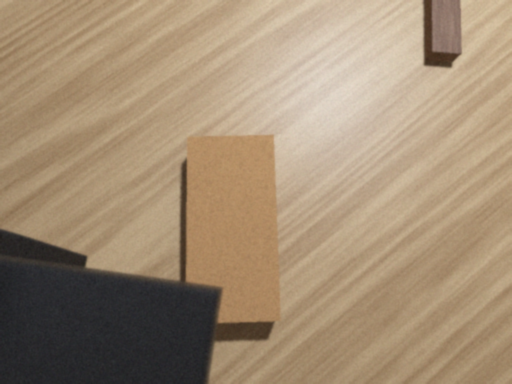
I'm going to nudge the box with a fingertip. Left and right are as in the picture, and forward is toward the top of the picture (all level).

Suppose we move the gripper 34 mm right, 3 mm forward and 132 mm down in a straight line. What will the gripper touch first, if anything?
The box
